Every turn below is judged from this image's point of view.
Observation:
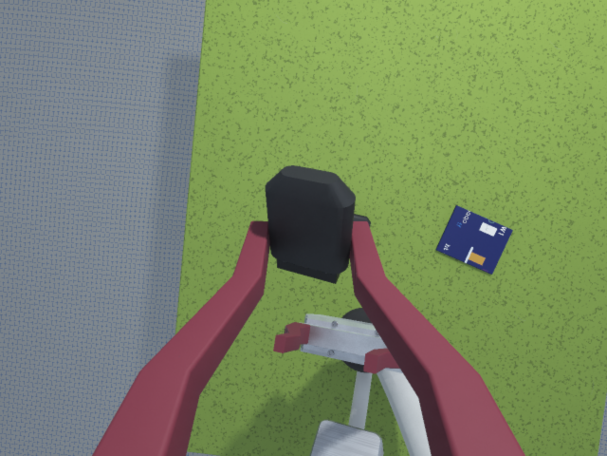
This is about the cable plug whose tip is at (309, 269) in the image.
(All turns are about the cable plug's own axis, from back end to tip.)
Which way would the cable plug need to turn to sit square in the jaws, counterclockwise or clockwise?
Counterclockwise
